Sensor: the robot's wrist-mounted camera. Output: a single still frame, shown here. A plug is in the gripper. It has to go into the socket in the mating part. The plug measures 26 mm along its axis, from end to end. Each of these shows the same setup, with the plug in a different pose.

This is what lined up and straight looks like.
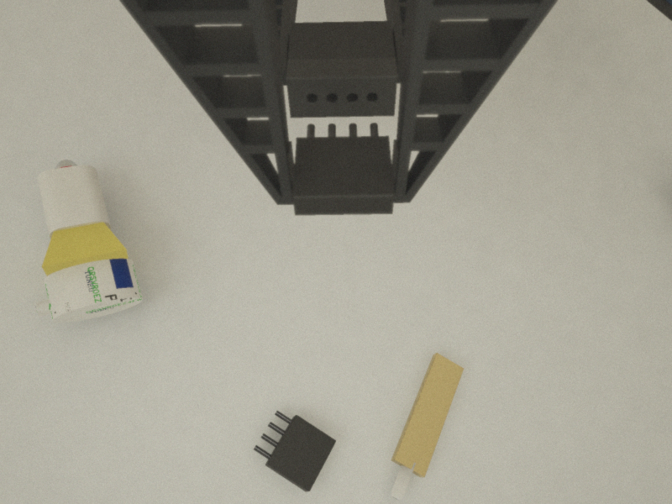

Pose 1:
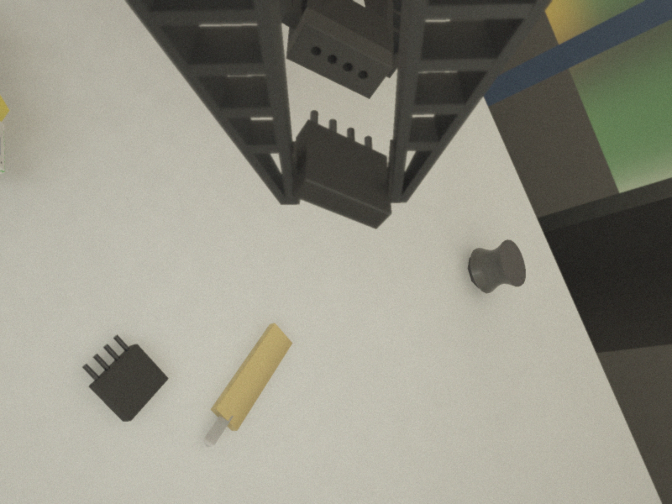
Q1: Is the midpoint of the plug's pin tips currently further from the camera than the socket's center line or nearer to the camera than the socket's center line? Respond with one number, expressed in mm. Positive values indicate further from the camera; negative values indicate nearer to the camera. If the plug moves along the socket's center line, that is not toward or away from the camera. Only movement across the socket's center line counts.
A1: -2

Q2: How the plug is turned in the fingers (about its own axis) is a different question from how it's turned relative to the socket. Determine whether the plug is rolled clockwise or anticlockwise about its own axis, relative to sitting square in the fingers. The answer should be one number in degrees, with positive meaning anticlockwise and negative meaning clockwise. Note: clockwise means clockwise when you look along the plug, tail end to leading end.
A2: -32

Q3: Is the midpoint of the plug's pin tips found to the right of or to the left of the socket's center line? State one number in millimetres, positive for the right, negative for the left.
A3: 0

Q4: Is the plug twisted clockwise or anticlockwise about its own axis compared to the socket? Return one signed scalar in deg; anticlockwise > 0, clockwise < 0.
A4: -1

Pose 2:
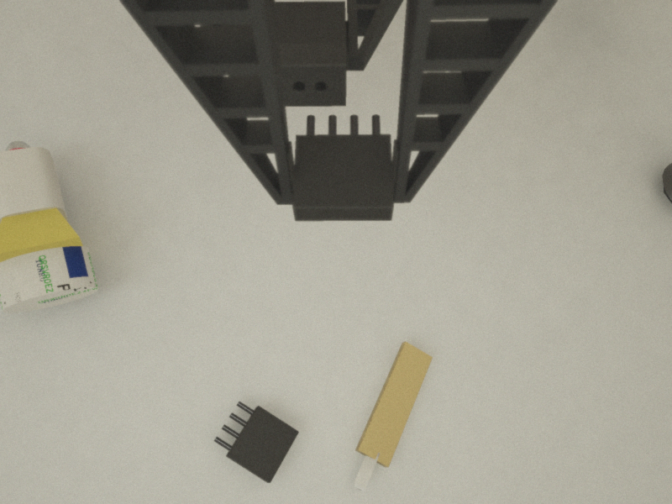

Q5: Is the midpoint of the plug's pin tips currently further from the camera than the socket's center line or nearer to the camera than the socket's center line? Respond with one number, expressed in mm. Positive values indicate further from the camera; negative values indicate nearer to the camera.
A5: 2

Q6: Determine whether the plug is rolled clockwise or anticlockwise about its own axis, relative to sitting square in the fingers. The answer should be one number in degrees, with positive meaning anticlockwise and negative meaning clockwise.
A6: 0

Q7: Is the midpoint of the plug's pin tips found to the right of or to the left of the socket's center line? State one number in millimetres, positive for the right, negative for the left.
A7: 13

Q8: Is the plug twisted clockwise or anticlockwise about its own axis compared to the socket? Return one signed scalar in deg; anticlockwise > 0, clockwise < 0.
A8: 1

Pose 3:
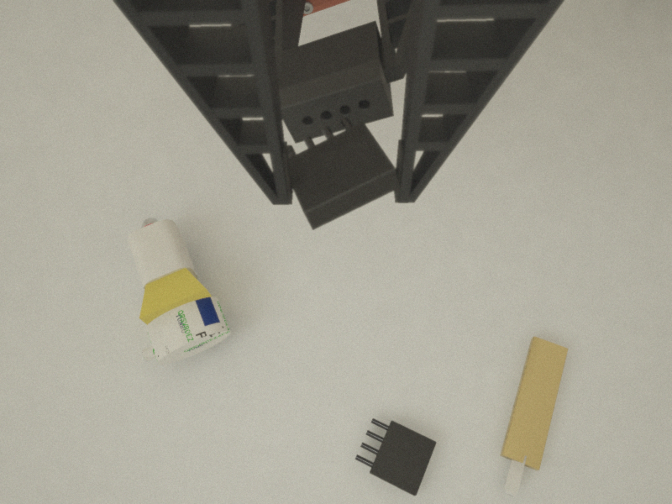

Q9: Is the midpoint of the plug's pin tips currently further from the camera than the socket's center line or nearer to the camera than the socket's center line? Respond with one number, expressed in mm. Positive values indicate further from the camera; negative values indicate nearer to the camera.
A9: -1

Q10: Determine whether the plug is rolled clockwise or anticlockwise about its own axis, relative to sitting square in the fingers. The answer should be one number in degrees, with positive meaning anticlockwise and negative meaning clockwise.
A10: 17

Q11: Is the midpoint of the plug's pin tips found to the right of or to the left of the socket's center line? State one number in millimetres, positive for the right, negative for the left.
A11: -5

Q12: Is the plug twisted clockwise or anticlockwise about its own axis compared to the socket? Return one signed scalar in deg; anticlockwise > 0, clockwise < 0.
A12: -2

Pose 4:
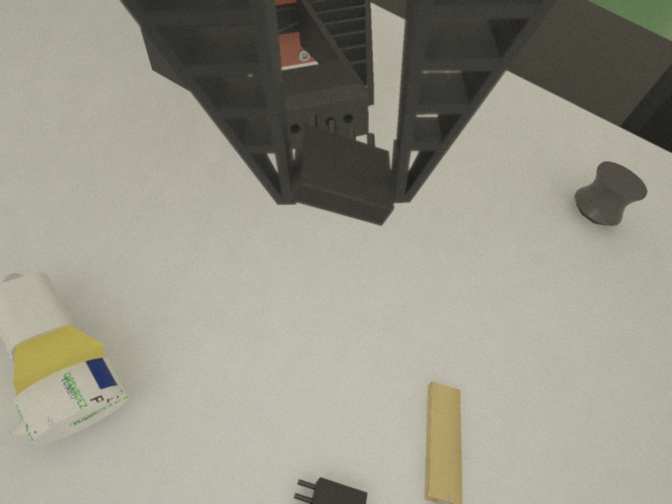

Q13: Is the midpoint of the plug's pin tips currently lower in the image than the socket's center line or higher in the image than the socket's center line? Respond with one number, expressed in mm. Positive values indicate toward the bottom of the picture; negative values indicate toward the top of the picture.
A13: -8

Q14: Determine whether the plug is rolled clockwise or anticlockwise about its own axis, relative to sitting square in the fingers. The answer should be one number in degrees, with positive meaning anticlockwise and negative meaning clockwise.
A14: -24

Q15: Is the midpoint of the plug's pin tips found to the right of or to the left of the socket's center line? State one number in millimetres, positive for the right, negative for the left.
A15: 0

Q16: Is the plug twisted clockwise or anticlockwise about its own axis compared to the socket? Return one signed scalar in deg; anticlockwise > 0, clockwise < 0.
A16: -24

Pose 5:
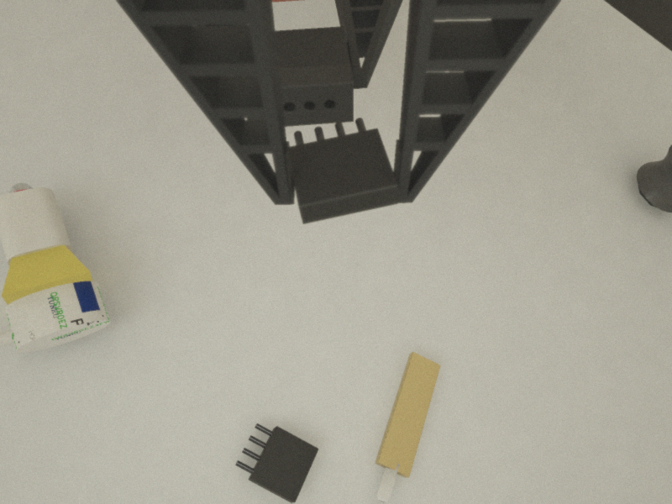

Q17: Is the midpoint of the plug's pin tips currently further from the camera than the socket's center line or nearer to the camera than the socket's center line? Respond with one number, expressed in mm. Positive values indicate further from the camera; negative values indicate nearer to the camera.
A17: 0

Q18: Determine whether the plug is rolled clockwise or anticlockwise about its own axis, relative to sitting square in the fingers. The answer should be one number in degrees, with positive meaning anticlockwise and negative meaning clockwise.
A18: 5

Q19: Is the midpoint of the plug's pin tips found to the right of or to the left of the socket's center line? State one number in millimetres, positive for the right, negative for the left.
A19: 7

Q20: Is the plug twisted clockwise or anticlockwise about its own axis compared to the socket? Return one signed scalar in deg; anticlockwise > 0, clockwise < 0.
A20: 5

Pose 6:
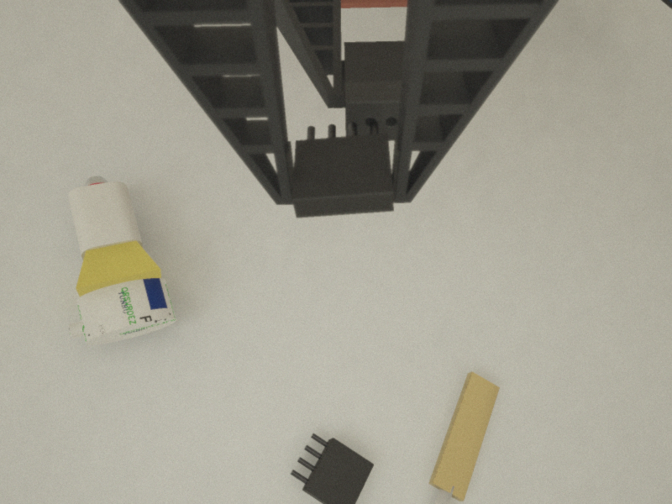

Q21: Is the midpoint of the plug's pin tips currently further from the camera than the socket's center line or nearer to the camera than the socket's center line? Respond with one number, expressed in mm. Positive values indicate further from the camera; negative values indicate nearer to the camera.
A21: -2

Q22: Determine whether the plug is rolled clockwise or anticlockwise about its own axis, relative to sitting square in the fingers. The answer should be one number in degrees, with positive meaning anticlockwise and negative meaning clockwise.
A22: 5

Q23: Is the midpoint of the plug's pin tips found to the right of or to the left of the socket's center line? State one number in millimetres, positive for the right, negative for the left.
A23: -14

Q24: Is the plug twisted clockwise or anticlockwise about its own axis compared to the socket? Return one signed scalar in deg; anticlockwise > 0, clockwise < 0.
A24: 5

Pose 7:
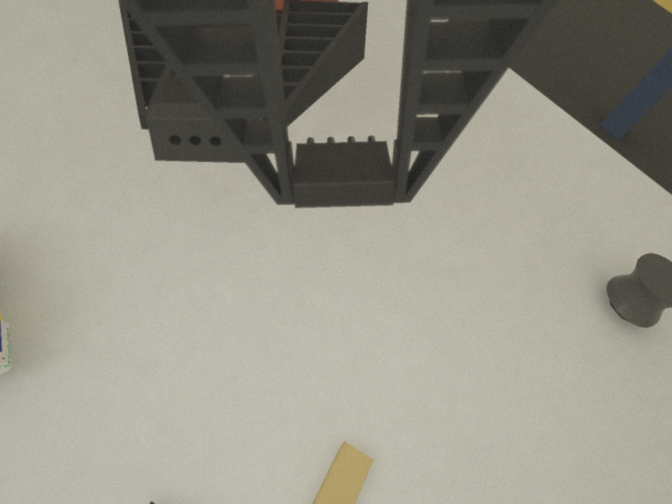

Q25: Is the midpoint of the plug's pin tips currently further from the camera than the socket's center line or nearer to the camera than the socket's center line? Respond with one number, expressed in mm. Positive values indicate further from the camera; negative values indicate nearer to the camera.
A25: -8

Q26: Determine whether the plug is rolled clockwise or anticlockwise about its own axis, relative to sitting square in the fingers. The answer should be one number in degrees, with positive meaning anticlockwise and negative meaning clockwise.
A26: 0

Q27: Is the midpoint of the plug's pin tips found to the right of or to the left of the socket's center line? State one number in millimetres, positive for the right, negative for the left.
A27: 33

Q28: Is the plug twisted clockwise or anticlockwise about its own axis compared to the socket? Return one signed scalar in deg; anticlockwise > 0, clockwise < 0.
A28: 3
